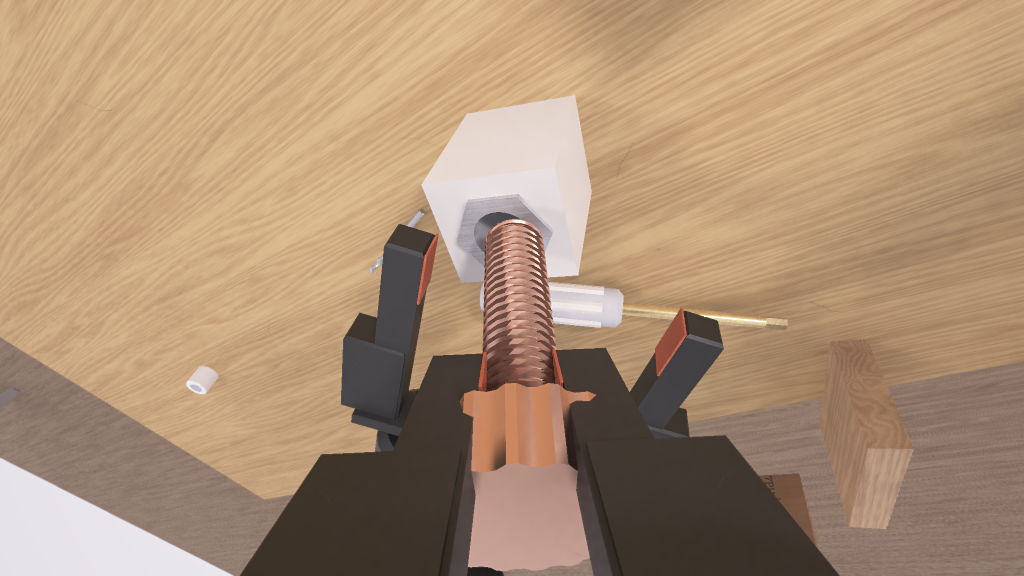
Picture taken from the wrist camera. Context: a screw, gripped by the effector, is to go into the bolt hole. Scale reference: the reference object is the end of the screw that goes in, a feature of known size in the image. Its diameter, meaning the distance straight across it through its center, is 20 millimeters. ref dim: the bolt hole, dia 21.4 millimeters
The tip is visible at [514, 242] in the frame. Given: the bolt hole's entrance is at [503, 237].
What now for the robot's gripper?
Swing the screw's rear end 12° left and 4° to the far side, pivoting on its tip. Shift the screw 4.1 mm left and 6.5 mm to the far side. Then slide it straight in.
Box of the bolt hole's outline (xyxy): [474, 212, 532, 261]
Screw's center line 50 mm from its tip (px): [519, 357]
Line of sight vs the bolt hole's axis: 39°
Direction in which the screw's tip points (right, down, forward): [-0.03, -0.66, 0.75]
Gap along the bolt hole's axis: 8.5 mm
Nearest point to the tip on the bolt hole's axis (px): [497, 252]
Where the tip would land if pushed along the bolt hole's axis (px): [519, 227]
